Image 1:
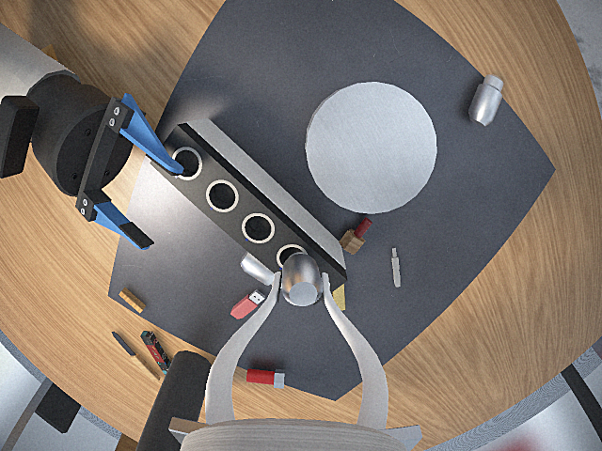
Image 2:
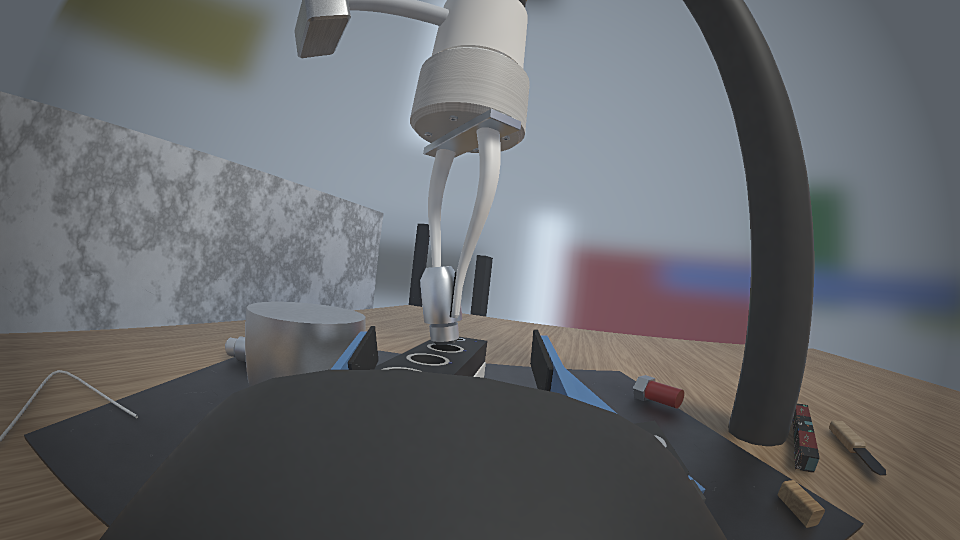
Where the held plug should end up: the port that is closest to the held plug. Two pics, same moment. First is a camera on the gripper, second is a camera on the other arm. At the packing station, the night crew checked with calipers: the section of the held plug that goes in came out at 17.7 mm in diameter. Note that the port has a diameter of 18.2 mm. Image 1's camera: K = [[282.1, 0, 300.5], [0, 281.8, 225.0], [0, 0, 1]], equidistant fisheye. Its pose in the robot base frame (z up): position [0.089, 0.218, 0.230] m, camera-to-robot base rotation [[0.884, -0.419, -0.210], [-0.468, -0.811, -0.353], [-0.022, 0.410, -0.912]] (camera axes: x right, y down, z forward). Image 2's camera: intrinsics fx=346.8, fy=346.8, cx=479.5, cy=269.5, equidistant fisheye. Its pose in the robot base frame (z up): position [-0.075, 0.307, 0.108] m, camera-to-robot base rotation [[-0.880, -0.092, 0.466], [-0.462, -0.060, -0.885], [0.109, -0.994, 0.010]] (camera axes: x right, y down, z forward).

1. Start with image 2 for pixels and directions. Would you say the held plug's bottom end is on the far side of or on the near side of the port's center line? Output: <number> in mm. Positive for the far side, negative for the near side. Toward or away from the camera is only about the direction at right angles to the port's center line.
5.4
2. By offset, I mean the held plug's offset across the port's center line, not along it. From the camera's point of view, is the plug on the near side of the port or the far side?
The far side.
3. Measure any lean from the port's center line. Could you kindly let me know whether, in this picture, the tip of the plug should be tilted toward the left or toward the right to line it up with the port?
The tip should be tilted toward the left.
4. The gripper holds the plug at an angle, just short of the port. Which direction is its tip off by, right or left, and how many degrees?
Right, 11 degrees
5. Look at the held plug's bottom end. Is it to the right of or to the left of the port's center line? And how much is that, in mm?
0.5 mm left
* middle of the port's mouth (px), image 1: x=292, y=258
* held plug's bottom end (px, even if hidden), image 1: x=299, y=262
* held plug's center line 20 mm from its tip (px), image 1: x=300, y=274
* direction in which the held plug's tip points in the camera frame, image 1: [-0.05, -0.24, 0.97]
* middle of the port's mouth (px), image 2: x=445, y=347
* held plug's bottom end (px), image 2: x=445, y=342
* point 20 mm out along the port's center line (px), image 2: x=448, y=315
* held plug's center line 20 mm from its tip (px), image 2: x=442, y=310
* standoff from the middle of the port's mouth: 2.0 mm
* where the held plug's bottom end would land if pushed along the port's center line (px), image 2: x=445, y=345
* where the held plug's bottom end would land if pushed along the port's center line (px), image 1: x=299, y=261
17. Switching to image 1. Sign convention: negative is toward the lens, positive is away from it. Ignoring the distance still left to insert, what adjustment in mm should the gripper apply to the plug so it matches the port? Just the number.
-1.9
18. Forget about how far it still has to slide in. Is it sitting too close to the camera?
No
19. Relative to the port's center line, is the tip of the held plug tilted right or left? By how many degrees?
3 deg left
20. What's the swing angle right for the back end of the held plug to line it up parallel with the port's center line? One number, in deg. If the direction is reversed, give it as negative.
-3
